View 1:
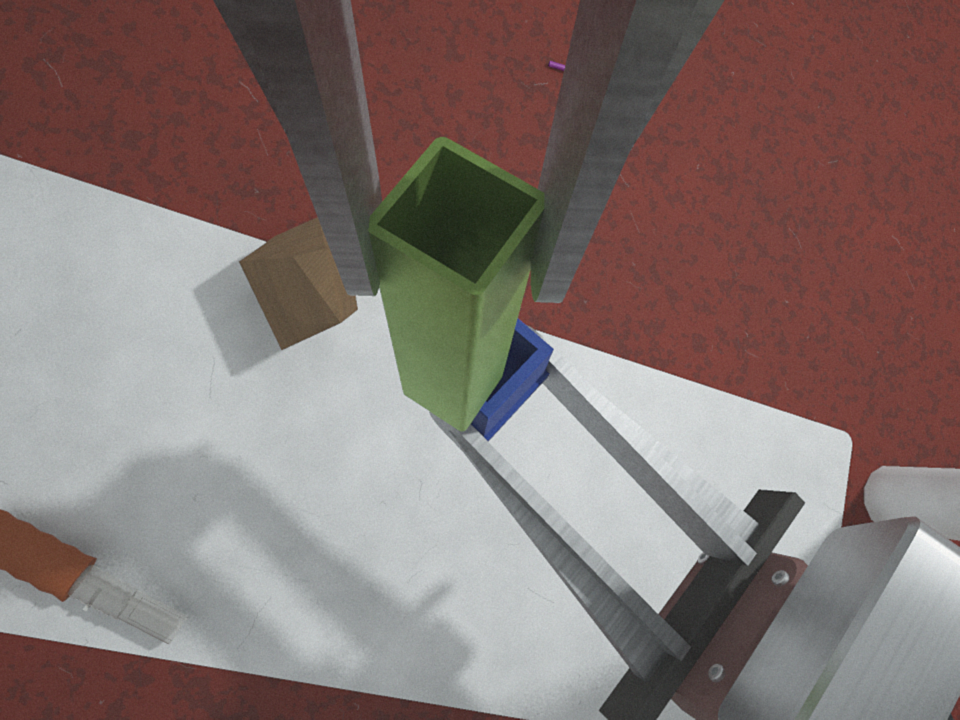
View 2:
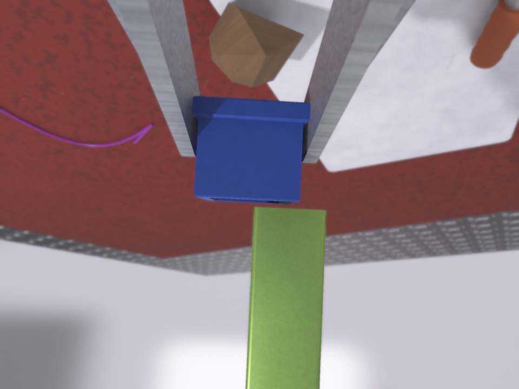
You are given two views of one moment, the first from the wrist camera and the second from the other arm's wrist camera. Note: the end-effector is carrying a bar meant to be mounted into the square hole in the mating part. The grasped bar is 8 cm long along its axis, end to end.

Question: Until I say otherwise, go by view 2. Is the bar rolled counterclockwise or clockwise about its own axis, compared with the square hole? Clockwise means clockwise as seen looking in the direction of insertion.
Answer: counterclockwise
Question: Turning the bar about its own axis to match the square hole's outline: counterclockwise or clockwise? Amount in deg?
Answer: 9° clockwise
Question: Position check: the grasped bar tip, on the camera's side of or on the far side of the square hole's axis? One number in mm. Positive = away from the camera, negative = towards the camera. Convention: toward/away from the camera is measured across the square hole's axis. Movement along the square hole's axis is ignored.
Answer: 0.4
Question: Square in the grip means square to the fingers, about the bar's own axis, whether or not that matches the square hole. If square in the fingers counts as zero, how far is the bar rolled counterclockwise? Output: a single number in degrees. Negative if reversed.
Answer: -32
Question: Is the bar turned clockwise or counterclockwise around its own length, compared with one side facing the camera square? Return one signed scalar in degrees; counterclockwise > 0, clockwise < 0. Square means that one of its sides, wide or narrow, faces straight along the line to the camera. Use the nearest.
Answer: 2
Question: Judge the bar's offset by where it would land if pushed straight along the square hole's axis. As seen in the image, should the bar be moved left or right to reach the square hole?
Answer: Left
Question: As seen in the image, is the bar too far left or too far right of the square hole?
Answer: Too far right
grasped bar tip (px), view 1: (452, 382)
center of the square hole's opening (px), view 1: (484, 350)
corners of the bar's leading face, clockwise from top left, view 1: (442, 334), (504, 373), (463, 433), (400, 392)
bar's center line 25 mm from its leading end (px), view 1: (454, 348)
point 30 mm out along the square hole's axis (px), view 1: (491, 303)
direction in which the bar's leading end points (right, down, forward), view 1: [-0.05, 0.35, 0.94]
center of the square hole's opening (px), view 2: (247, 200)
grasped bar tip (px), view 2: (290, 209)
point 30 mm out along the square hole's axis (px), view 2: (242, 301)
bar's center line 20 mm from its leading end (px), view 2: (287, 276)
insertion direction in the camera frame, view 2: [0.05, -1.00, 0.06]
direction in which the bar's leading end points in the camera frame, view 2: [0.05, -1.00, 0.06]
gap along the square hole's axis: 1.9 mm
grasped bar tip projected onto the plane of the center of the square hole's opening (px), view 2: (290, 203)
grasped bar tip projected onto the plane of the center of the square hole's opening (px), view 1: (452, 384)
